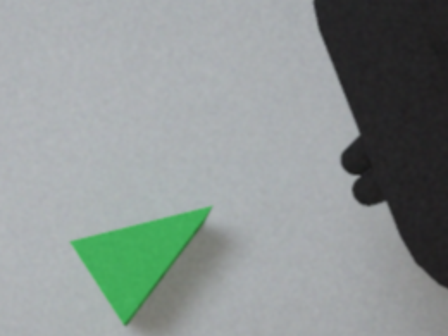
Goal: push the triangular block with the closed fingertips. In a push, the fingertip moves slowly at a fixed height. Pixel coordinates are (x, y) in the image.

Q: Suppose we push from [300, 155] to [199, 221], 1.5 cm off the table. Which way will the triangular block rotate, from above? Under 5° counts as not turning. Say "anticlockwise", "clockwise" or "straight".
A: straight
